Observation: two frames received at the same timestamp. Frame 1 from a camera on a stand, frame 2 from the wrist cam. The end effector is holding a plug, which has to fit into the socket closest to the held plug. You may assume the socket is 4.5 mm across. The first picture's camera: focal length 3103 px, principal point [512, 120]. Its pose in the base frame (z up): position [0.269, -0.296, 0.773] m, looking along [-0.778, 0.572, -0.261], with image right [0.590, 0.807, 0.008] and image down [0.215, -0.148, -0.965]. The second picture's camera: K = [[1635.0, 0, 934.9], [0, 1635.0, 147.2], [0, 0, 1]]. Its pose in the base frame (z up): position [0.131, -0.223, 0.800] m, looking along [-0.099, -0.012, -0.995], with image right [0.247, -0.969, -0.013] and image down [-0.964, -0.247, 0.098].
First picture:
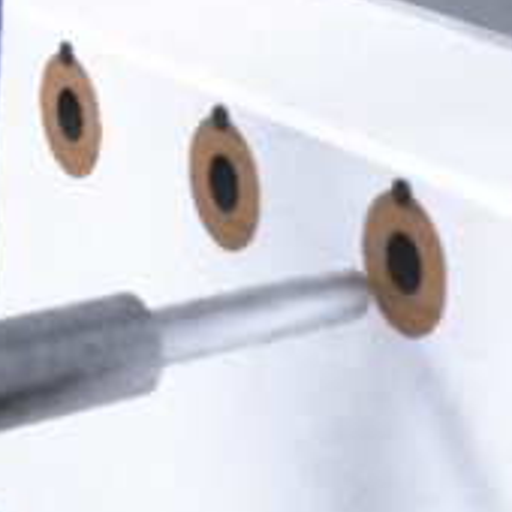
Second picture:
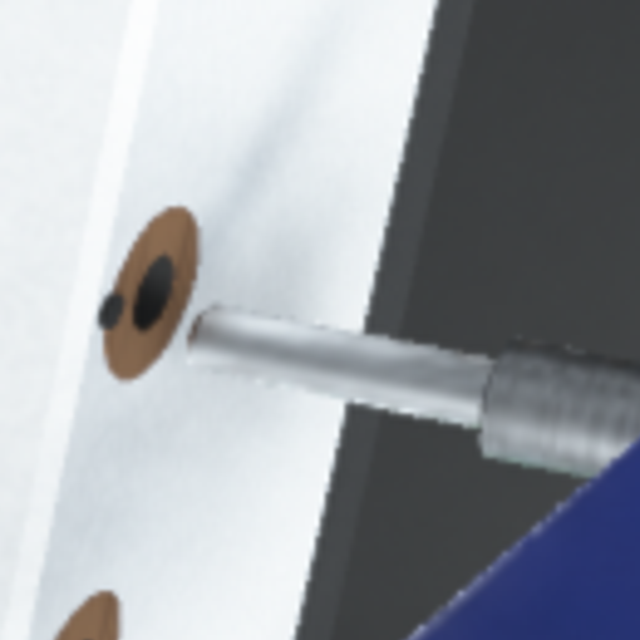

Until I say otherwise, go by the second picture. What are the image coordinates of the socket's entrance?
[153, 292]
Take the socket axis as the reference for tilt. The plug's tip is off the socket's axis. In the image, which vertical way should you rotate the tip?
Up
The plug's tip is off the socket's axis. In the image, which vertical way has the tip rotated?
Down
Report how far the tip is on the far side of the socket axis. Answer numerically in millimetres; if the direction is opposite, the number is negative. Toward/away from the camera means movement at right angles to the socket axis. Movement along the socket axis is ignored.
2.8
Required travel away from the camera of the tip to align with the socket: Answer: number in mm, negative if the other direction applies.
-2.8
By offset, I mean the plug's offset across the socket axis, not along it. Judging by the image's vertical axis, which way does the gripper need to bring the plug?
Up
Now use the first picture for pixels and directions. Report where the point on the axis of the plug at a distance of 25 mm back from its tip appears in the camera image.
[39, 366]
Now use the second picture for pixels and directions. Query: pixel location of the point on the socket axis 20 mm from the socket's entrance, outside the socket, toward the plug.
[495, 379]
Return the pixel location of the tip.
[198, 335]
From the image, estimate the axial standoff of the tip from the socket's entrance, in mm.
2.1 mm
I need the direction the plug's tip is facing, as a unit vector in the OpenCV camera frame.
[-0.98, -0.20, -0.01]
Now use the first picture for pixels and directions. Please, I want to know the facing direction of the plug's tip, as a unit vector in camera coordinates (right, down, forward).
[0.78, -0.16, 0.61]
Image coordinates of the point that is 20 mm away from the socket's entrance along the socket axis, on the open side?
[145, 318]
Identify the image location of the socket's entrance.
[404, 263]
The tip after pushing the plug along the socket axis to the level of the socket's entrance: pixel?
[384, 285]
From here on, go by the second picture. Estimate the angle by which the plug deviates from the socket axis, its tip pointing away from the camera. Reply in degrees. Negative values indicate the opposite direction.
1
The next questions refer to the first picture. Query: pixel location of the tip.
[358, 290]
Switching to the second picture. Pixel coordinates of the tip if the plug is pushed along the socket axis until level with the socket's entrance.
[163, 326]
